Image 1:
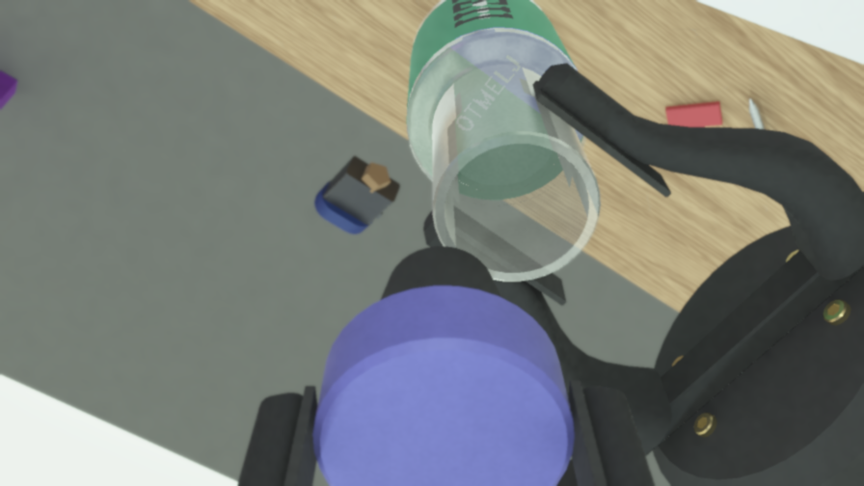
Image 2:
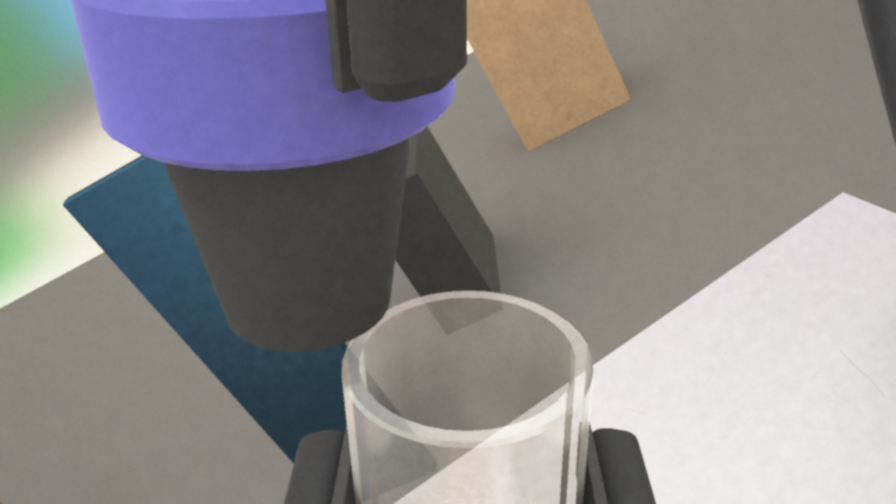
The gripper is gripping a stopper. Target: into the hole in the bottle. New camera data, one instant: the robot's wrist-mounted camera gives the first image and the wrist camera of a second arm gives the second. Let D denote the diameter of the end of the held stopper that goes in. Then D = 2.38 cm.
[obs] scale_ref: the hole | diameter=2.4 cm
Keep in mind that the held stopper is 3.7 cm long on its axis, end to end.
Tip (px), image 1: [440, 293]
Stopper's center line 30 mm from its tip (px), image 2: [275, 33]

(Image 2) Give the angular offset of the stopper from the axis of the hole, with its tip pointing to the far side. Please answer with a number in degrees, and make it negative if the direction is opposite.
0
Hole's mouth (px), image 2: [467, 356]
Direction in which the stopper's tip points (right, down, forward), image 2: [0.02, 0.87, 0.50]
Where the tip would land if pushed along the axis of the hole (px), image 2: [314, 343]
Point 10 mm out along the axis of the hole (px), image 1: [522, 240]
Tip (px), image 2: [309, 302]
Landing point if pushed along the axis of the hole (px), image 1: [440, 275]

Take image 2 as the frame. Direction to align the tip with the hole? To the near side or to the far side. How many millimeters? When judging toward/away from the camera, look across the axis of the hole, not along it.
Near side, 4.8 mm
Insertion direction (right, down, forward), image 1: [-0.01, -0.48, 0.88]
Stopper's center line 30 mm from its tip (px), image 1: [443, 414]
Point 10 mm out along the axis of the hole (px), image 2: [466, 280]
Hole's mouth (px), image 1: [516, 211]
